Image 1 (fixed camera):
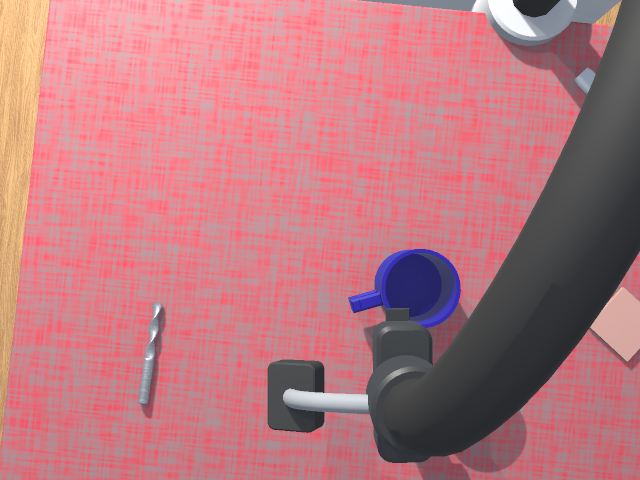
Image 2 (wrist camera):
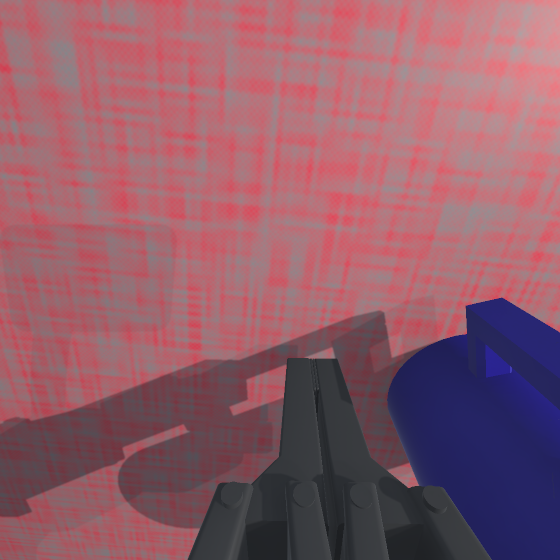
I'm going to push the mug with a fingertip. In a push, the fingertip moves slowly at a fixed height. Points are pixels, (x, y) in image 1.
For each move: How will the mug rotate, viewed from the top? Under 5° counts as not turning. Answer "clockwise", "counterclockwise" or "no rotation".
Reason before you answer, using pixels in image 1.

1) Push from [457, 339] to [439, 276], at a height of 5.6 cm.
Center of mass: [407, 288]
Looking along the push, its line passes 2.8 cm right of the center of mass.
Pushing on the right turns it counterclockwise.
Answer: counterclockwise
